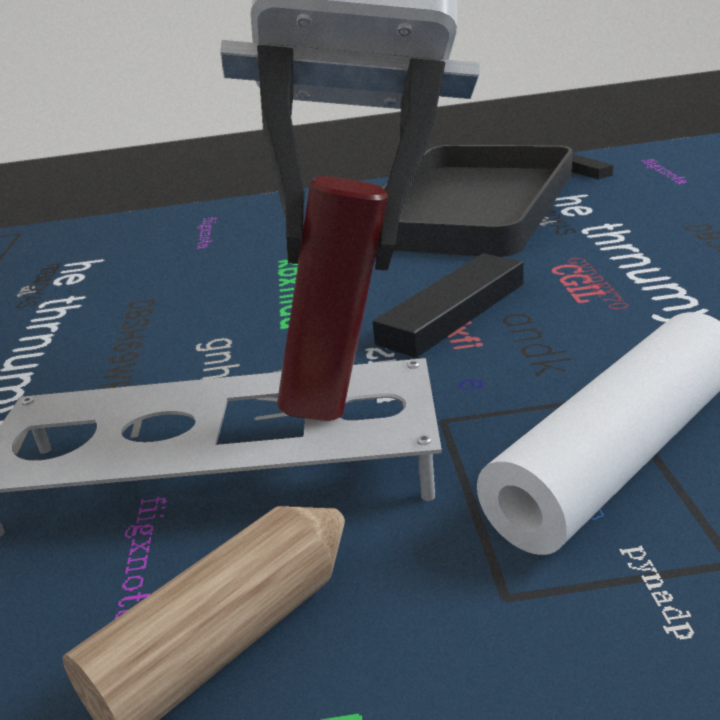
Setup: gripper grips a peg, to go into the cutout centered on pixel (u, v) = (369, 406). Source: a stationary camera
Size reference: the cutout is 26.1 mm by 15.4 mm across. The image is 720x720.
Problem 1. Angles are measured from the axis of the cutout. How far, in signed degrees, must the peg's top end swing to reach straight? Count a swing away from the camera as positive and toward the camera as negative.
+2.6°

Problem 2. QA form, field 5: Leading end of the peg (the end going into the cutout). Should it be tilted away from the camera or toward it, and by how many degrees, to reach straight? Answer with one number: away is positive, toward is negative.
-2.6°

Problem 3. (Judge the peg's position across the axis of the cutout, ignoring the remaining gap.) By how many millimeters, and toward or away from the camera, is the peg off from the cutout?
2 mm toward the camera.

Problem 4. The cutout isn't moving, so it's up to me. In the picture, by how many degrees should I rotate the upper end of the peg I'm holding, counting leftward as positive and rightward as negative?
15.9°

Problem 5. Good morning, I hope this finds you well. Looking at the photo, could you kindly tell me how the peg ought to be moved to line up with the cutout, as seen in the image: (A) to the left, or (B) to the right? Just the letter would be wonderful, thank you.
B

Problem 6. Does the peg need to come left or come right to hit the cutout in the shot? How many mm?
Right, 22 mm

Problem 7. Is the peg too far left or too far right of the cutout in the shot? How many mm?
Left, 22 mm
